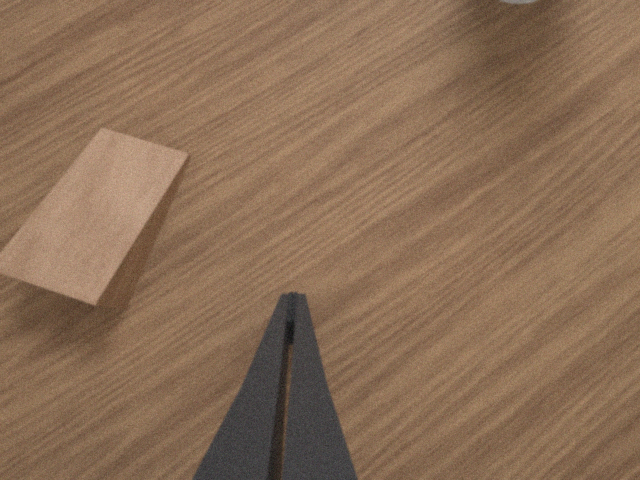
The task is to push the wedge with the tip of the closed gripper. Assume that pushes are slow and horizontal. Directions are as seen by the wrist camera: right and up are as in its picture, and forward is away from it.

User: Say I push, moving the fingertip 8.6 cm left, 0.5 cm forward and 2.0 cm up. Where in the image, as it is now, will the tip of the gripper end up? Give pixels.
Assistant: (64, 247)

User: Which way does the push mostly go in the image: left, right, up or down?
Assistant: left

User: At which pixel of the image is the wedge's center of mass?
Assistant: (96, 229)

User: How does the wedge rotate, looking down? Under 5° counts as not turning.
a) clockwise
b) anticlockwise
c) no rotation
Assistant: a

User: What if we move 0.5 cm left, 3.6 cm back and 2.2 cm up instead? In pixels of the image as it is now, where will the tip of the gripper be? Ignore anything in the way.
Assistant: (267, 244)

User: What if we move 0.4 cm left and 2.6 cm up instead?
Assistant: (282, 232)

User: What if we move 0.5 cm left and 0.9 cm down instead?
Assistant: (281, 327)
